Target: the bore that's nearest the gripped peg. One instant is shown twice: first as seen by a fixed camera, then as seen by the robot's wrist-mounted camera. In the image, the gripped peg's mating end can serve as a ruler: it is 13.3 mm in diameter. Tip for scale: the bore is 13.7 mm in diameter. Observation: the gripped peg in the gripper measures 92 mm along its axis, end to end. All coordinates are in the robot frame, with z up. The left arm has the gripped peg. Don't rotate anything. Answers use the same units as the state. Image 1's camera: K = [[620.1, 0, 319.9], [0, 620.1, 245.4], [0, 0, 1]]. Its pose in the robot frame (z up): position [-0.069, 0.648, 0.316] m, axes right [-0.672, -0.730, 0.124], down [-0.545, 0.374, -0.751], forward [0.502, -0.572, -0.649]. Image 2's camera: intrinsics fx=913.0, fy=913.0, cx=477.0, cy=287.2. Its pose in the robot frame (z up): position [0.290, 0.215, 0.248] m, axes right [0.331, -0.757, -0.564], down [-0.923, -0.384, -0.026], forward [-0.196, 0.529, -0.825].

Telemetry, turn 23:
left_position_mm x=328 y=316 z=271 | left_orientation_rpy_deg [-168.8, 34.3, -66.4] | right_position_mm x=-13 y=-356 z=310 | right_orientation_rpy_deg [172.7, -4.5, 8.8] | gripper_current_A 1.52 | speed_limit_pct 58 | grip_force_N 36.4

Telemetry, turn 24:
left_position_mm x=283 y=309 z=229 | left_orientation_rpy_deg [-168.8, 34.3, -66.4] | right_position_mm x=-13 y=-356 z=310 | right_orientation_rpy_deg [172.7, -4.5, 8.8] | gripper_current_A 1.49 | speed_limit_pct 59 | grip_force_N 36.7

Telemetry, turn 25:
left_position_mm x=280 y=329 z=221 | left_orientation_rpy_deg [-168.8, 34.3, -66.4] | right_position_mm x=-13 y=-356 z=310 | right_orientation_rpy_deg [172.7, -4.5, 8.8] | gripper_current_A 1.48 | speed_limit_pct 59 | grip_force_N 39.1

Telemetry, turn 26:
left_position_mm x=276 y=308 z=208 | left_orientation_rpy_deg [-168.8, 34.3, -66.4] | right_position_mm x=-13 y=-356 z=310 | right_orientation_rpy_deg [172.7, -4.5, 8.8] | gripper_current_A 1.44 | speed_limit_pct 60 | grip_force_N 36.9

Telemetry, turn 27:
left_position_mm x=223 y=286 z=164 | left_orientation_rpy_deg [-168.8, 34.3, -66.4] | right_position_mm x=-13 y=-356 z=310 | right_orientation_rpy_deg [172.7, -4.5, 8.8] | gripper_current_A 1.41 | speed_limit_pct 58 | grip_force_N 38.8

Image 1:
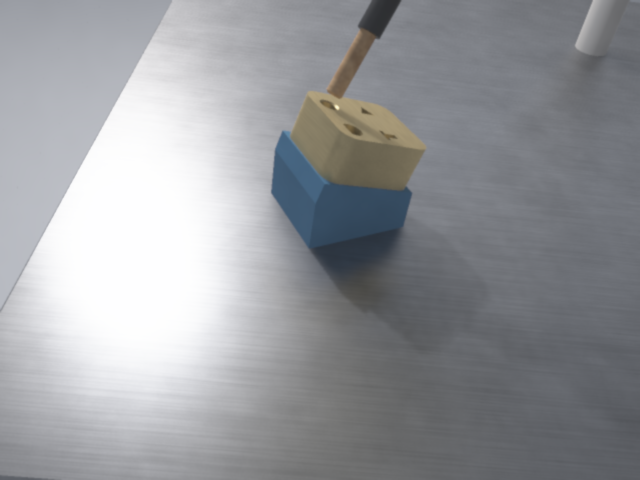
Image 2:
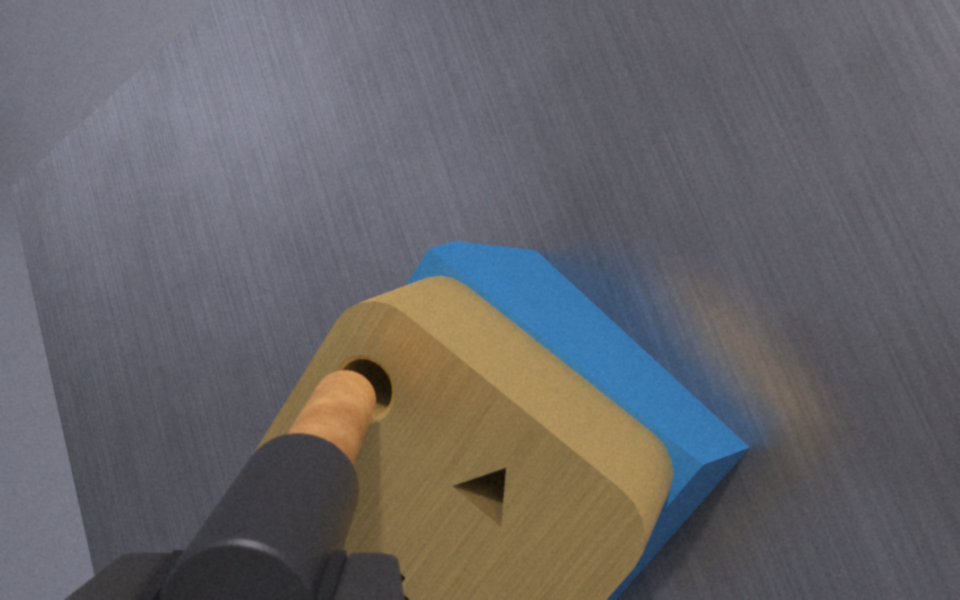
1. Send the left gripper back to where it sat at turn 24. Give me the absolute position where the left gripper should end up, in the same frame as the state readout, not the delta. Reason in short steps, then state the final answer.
Now at x=223 y=286 z=164
Move by x=60 y=23 z=65
x: 223 + 60 = 283
y: 286 + 23 = 309
z: 164 + 65 = 229
=> x=283 y=309 z=229
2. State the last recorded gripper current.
1.41 A
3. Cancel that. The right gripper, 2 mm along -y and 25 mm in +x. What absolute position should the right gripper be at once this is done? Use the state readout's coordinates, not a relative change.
x=12 y=-358 z=310
